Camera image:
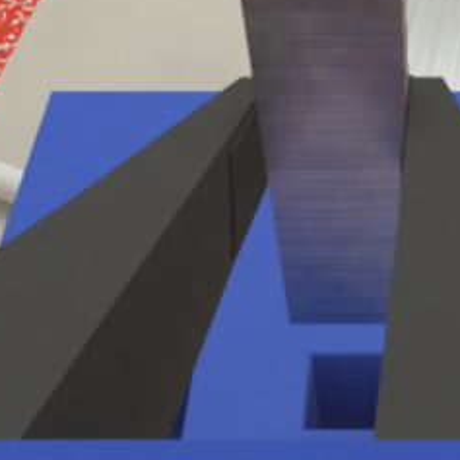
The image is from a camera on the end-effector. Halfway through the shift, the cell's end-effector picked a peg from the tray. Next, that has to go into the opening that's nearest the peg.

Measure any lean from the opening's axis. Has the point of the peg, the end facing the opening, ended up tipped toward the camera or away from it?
Away from it
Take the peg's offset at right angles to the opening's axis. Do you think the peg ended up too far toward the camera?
No
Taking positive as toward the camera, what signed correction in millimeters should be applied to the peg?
+0.6 mm
